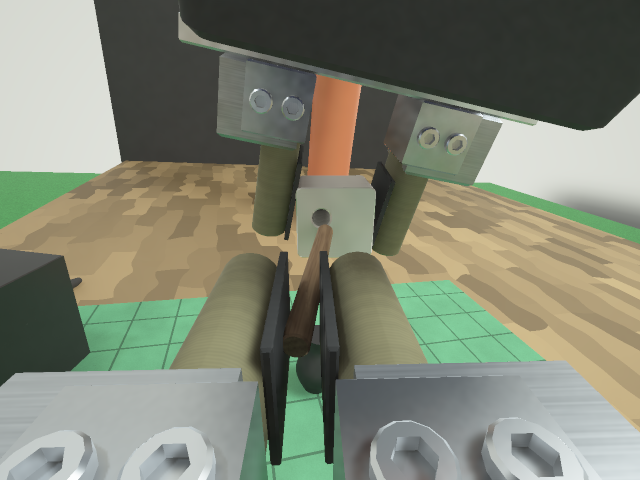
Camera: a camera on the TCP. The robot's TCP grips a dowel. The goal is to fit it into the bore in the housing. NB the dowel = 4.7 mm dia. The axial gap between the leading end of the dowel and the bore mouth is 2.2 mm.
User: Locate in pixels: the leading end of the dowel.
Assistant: [325, 231]

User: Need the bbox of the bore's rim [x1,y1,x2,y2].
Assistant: [312, 209, 330, 226]

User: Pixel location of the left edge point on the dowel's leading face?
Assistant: [317, 231]

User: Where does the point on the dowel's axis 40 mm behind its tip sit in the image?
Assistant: [304, 309]

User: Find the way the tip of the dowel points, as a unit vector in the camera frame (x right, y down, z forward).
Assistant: [0.11, -0.38, 0.92]

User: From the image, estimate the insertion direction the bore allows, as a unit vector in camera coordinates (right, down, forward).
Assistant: [-0.03, -0.39, 0.92]

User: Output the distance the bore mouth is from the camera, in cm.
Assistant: 9.3 cm

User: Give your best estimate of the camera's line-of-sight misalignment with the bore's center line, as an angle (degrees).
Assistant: 19°

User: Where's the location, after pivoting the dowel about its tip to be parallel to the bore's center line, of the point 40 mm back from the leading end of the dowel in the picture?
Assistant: [335, 311]

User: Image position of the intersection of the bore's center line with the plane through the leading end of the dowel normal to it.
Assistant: [321, 220]

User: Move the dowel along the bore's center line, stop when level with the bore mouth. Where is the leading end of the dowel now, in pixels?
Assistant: [325, 228]

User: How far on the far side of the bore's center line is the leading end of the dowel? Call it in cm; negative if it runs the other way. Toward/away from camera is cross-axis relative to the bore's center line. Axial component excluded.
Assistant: +0.35

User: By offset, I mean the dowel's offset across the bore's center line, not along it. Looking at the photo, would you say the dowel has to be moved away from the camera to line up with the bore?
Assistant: No

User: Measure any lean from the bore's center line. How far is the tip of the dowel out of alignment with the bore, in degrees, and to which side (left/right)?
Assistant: 8 degrees, right

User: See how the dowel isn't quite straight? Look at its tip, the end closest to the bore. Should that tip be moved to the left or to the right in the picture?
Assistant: Left

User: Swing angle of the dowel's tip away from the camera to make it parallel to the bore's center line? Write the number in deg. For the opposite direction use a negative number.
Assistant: -1

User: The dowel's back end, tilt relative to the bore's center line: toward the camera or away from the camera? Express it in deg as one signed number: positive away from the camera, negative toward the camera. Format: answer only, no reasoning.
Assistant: -1

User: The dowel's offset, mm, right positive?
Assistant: 0.7 mm

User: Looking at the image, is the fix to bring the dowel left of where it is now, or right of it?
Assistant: The fix is to bring it left.
